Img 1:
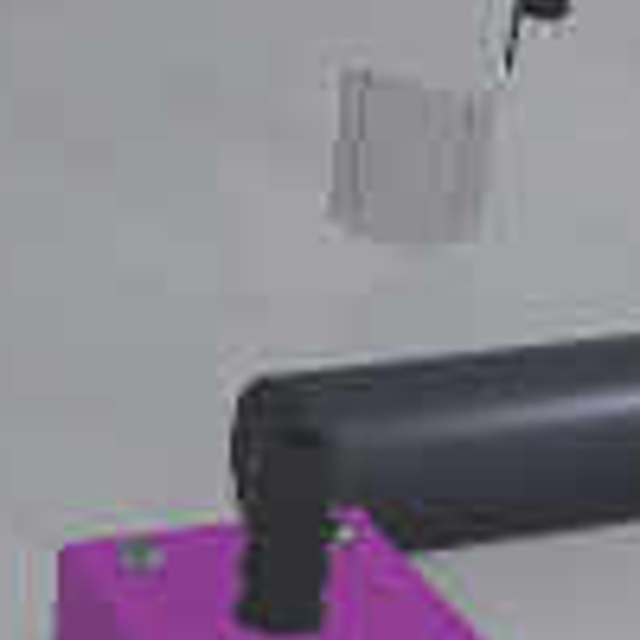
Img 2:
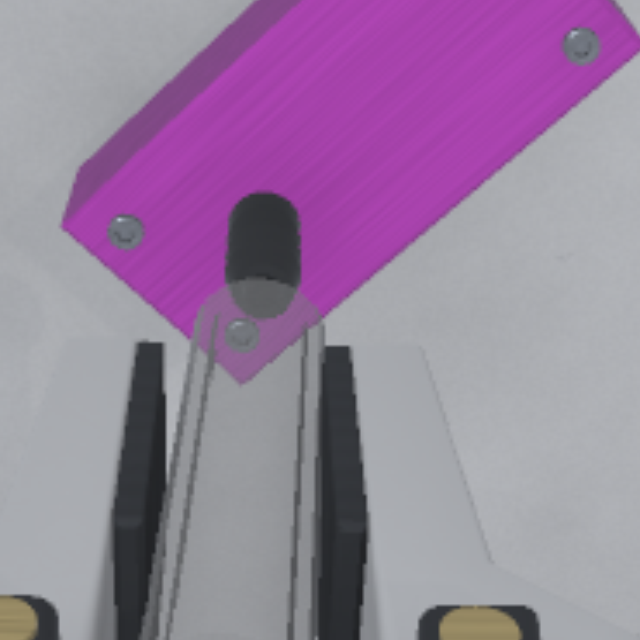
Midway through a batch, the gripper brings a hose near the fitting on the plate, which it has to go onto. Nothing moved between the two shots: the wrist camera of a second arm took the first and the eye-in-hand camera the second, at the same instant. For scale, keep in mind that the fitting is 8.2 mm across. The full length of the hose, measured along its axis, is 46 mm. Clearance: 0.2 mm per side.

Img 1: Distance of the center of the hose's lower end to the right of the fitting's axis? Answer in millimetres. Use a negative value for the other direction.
+6.4

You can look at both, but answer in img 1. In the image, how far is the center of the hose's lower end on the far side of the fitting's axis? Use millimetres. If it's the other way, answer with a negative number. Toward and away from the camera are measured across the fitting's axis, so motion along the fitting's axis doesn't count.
-1.8

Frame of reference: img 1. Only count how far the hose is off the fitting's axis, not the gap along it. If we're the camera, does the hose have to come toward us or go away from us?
away from us

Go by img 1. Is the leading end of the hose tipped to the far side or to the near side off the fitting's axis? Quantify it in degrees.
Near side, 2°
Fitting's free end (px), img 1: (299, 440)
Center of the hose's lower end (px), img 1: (404, 222)
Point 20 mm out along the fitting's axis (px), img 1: (324, 216)
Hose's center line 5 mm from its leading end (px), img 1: (411, 161)
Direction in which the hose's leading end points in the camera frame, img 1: [-0.09, 0.89, 0.44]
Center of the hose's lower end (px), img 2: (259, 335)
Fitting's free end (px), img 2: (262, 292)
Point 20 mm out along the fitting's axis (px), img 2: (259, 392)
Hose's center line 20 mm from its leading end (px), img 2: (246, 465)
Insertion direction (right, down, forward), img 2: [0.01, -0.50, 0.86]
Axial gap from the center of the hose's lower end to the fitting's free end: 21.1 mm
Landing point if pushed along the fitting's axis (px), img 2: (262, 234)
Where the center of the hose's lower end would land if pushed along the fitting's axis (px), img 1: (374, 458)

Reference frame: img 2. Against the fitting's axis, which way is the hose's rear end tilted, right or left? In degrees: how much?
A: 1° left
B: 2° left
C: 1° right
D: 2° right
B
